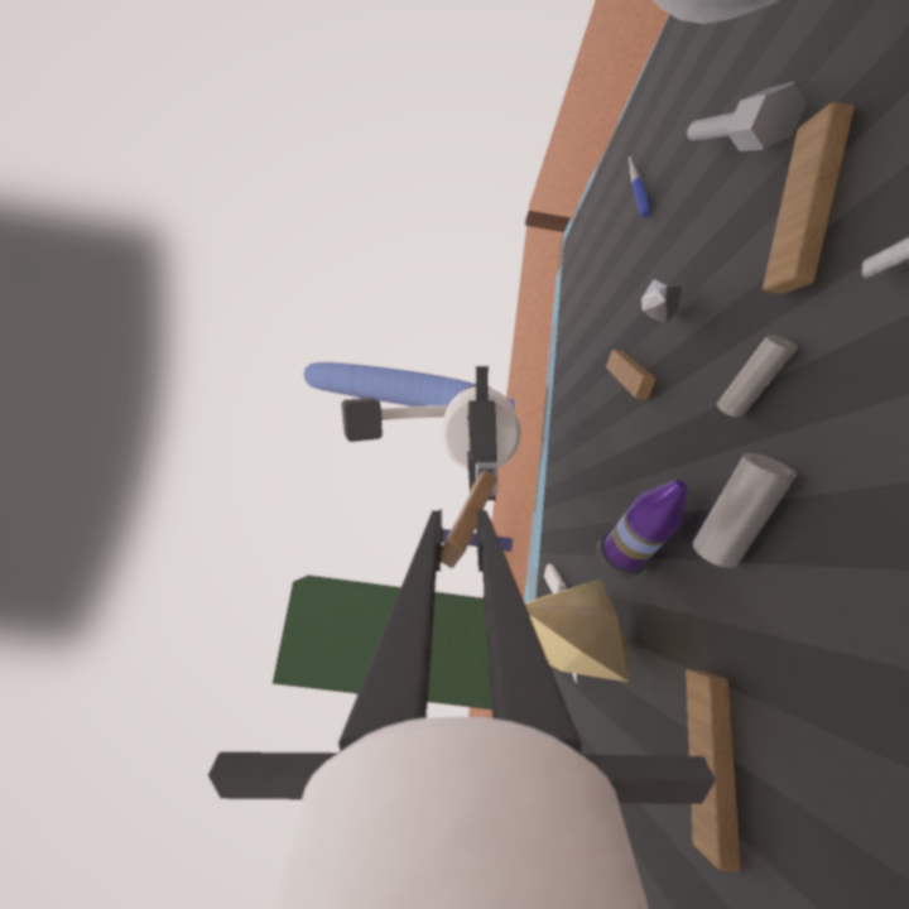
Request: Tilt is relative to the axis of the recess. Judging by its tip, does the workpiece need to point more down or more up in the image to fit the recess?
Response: down

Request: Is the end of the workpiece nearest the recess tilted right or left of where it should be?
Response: right

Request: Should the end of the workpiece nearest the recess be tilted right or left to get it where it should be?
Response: left

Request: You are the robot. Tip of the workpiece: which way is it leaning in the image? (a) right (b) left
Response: a

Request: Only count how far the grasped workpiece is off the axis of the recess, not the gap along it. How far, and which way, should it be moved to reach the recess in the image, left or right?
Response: 1.6 mm right

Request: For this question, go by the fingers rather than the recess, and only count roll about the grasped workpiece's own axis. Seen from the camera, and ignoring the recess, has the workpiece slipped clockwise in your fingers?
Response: Yes

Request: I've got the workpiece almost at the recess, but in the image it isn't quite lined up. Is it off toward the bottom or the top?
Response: top

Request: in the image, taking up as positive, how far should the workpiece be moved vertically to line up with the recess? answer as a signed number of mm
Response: -3.1 mm

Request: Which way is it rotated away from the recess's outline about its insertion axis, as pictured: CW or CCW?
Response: CW
